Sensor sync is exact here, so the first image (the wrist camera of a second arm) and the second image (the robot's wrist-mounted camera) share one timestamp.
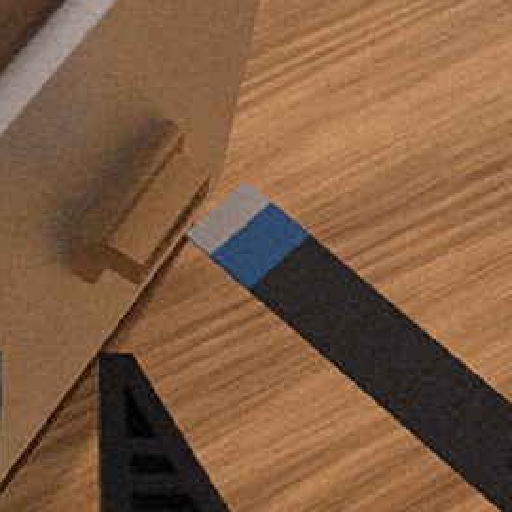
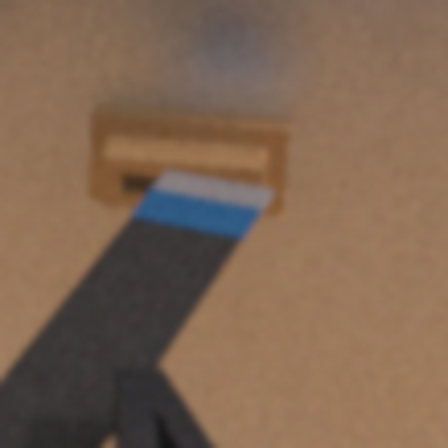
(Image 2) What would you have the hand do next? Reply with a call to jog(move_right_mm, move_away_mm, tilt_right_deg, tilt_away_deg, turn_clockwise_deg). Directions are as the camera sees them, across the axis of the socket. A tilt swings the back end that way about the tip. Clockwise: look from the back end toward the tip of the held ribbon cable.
jog(-3.4, 2.9, 12, -2, 0)
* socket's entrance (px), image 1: (175, 228)
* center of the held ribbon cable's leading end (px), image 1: (215, 207)
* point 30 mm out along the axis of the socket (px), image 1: (404, 360)
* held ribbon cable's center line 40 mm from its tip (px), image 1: (489, 441)
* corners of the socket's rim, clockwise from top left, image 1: (202, 190), (200, 197), (148, 268), (149, 261)
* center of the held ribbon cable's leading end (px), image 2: (219, 182)
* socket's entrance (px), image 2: (181, 188)
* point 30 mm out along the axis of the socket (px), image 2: (139, 351)
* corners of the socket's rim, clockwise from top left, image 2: (120, 174), (243, 185), (241, 202), (120, 191)
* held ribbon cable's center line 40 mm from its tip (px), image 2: (58, 401)
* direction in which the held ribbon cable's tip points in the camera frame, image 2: [0.38, -0.47, 0.80]
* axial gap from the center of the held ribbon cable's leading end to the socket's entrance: 2.9 mm
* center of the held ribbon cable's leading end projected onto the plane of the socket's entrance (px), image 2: (222, 169)
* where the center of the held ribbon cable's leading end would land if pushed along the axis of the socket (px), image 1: (194, 195)
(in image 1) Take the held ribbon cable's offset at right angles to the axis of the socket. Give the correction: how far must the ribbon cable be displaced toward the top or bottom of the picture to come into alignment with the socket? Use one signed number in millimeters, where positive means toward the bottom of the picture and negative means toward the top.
+4.4 mm
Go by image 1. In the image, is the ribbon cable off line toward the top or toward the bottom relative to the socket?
Toward the top
